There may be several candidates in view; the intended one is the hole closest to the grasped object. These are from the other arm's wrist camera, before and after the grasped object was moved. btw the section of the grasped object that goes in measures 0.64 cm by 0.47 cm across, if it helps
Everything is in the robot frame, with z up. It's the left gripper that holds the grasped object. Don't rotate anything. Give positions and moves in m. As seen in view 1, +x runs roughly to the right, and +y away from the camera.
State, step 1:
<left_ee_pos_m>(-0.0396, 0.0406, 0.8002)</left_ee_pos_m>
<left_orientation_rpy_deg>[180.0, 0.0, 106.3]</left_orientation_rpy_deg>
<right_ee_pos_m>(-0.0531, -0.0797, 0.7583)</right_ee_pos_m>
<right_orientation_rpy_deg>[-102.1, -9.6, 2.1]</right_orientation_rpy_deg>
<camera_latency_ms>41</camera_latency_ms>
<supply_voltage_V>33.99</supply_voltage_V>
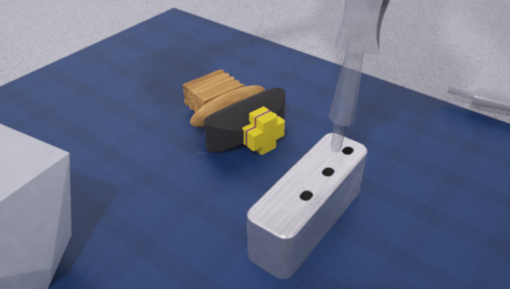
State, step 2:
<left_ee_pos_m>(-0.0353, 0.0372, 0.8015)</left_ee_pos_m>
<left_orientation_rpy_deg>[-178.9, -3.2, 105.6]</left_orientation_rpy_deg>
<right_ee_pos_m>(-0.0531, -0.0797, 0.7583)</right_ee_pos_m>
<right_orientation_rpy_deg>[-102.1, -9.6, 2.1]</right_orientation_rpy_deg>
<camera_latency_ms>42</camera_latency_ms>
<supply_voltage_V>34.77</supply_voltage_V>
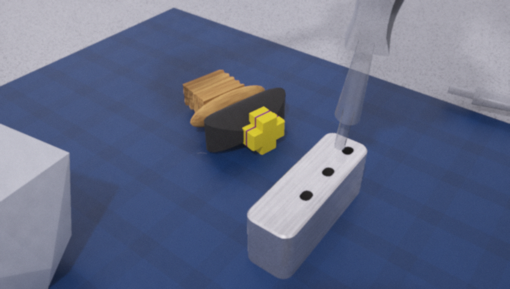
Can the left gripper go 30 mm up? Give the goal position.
(-0.0353, 0.0372, 0.8315)

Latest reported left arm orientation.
[-178.9, -3.2, 105.6]
